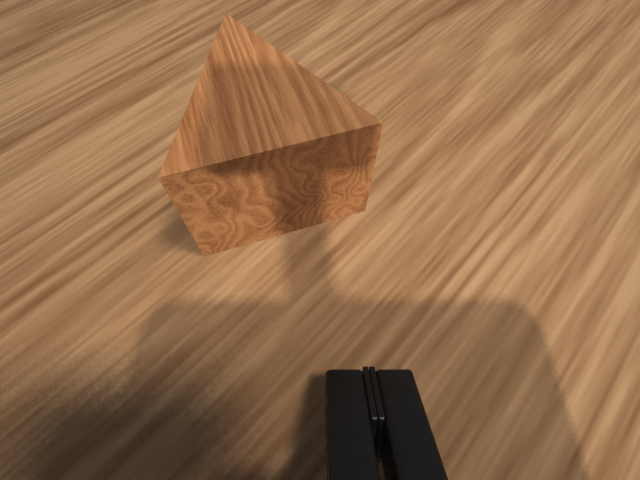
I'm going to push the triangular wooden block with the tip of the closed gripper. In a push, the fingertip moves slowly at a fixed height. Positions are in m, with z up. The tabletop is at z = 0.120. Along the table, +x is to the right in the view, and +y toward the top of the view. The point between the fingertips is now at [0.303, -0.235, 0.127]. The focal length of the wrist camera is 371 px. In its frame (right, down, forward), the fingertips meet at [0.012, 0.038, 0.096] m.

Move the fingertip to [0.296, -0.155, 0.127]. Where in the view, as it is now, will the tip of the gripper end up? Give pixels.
[334, 151]

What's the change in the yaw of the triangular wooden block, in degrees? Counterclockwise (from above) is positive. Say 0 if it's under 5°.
44
